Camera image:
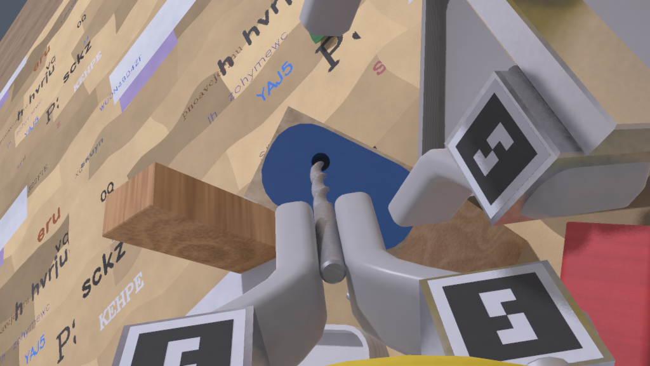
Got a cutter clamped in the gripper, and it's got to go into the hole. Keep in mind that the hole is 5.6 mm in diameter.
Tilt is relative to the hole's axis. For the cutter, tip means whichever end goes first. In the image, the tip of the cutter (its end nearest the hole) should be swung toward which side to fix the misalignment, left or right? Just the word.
right
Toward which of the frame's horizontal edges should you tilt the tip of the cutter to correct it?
Toward the bottom edge
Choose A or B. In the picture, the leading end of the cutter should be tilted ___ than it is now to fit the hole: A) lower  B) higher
A
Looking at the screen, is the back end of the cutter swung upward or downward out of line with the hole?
downward
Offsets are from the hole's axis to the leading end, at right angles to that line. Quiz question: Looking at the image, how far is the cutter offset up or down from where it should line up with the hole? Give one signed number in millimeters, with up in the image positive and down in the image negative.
-2 mm
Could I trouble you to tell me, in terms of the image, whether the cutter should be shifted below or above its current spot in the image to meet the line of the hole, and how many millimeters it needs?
Above, 2 mm
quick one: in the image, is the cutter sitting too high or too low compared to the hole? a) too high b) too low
b
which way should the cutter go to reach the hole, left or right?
right
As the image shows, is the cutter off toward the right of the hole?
No
